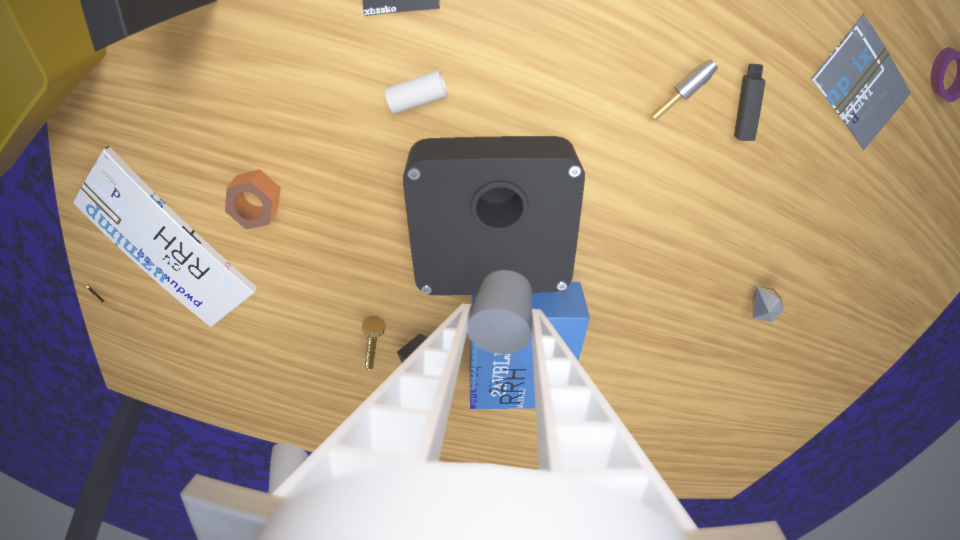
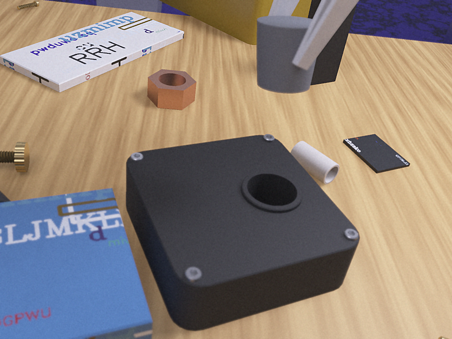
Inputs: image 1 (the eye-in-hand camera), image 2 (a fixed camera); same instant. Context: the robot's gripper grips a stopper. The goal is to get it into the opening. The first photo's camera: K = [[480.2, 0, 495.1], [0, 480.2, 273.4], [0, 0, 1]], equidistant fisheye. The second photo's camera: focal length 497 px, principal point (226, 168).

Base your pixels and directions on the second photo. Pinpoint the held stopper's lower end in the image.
(283, 85)

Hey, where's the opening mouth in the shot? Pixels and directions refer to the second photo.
(272, 189)

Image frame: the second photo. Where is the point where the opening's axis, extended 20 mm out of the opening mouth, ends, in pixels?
(281, 149)

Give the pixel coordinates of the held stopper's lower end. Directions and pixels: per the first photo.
(506, 289)

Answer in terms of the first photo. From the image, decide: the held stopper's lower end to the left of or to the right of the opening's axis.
left

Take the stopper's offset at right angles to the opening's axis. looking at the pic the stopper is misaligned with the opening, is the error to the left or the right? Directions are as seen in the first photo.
to the left

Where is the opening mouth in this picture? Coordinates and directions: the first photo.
(499, 208)

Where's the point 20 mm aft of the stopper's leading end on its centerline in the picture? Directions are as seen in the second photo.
(289, 27)

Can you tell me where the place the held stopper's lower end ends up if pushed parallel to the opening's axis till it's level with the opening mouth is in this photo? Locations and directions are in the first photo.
(499, 218)

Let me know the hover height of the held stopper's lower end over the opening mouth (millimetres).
49 mm

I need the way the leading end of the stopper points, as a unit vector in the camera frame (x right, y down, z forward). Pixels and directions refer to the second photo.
[-0.05, 0.89, 0.45]

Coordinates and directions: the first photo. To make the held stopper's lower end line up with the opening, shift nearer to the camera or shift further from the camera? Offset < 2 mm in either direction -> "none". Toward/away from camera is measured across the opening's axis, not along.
nearer

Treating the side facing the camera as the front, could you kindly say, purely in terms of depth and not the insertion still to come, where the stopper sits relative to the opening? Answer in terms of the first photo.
Behind it

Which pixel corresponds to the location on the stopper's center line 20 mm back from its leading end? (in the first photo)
(499, 328)

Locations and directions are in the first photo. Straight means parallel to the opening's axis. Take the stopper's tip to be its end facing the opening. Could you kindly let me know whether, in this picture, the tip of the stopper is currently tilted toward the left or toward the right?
The tip is tilted toward the right.

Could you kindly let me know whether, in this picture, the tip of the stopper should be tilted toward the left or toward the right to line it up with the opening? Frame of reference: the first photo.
The tip should be tilted toward the left.

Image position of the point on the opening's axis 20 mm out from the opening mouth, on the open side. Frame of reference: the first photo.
(502, 233)

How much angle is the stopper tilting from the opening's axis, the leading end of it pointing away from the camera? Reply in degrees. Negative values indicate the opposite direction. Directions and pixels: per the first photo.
1

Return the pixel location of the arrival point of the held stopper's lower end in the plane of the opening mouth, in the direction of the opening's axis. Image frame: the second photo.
(260, 191)

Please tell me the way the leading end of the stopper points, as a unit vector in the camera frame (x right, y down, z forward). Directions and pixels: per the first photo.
[0.14, -0.63, 0.77]
